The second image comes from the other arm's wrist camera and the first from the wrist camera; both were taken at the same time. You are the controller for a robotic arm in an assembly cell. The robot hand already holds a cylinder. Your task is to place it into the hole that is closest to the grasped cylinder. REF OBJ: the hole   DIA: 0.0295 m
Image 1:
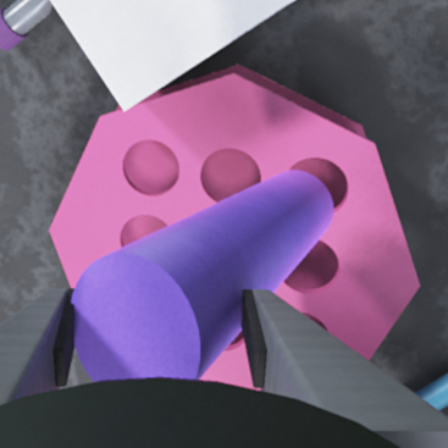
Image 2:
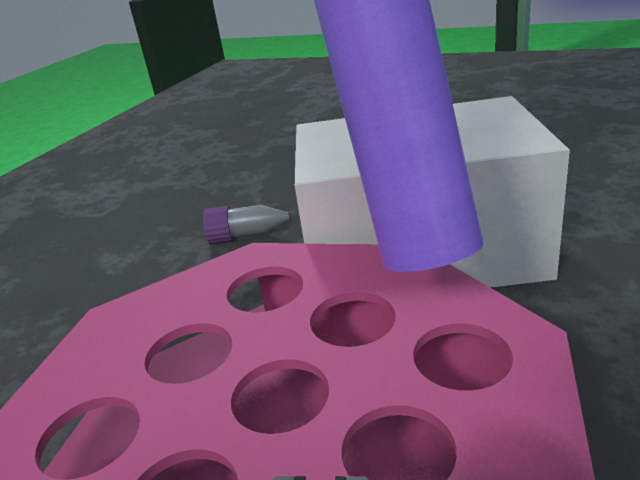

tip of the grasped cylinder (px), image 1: (296, 205)
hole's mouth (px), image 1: (315, 187)
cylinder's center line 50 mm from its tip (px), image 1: (258, 234)
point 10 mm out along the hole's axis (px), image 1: (317, 195)
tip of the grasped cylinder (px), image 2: (432, 253)
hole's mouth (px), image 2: (462, 354)
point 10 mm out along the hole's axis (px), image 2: (461, 329)
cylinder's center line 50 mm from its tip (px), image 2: (390, 80)
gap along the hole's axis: 32 mm
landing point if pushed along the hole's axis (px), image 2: (435, 338)
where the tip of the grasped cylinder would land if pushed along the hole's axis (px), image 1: (293, 178)
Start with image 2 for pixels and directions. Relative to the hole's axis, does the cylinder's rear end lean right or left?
left
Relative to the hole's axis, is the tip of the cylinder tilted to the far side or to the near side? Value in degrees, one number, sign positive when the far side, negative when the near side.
-16
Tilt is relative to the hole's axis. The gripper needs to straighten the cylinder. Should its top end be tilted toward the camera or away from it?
toward
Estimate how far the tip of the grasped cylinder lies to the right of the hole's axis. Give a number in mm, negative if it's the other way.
-8
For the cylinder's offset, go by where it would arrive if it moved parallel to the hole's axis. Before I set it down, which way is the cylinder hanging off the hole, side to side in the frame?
Left
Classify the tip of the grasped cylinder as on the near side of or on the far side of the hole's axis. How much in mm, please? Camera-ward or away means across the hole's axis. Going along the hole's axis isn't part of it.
far side, 7 mm
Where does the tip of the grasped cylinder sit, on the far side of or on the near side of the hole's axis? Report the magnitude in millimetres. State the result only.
far side, 7 mm
